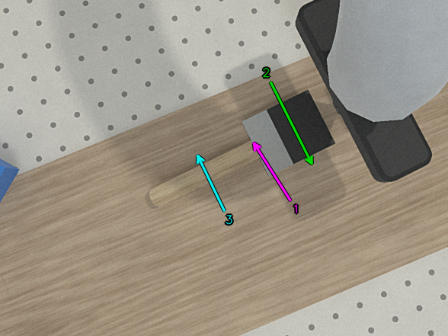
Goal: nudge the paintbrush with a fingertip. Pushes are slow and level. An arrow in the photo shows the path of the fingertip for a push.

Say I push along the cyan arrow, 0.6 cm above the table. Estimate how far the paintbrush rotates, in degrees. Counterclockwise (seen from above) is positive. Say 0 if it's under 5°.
-20
